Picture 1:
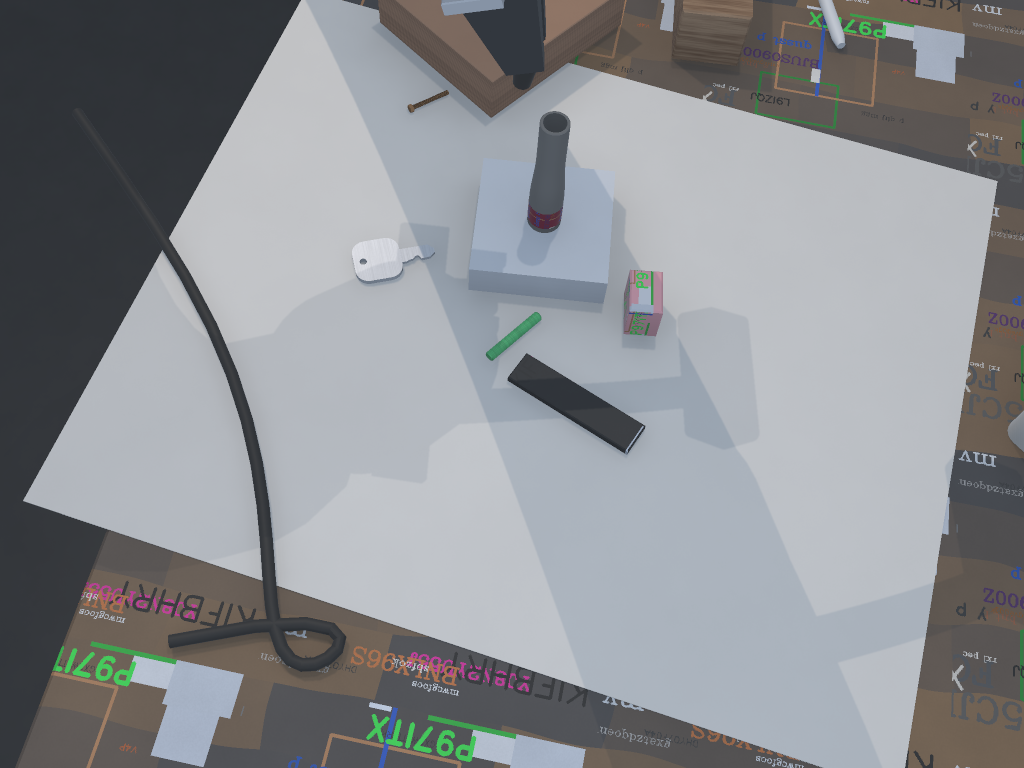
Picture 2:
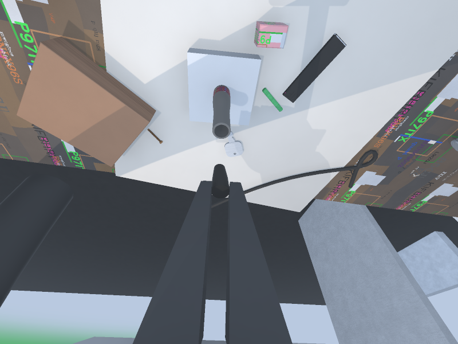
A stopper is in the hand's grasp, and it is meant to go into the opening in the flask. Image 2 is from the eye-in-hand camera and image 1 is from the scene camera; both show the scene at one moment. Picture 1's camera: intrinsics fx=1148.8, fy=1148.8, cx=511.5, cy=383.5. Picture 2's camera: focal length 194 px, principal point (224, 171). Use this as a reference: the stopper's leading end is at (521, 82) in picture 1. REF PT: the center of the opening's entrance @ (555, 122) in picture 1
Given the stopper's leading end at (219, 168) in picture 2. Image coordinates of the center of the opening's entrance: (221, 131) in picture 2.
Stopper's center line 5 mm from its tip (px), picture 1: (523, 75)
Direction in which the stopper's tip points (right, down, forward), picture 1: [-0.13, 0.41, 0.90]
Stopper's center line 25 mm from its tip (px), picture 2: (220, 190)
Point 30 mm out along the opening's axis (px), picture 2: (221, 153)
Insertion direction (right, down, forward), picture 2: [-0.01, -0.68, 0.74]
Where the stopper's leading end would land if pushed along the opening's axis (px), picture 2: (219, 148)
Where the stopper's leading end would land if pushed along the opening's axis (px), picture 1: (519, 118)

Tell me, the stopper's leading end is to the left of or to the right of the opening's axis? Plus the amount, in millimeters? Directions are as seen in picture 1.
Left, 18 mm

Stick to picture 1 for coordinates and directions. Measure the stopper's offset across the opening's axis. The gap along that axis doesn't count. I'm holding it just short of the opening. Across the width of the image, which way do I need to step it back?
To the right.

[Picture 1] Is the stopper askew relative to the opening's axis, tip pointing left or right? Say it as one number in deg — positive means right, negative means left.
-5.4
